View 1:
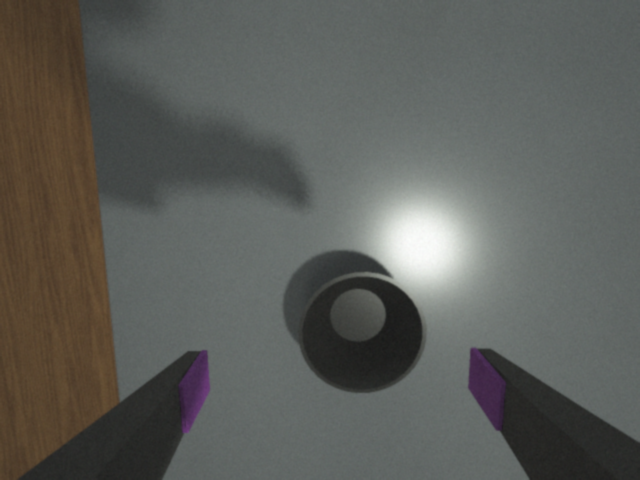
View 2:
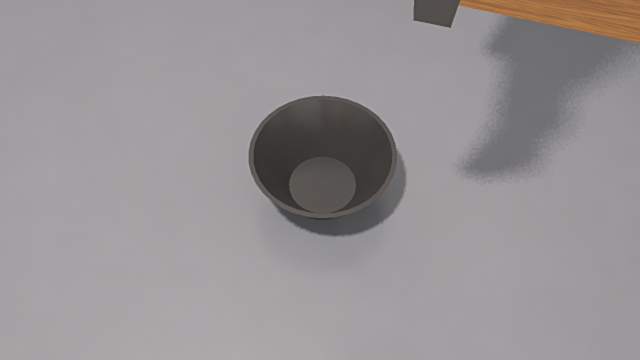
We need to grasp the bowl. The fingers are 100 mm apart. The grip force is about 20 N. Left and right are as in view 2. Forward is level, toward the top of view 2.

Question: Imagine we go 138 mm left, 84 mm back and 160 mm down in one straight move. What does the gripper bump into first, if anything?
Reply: Nothing
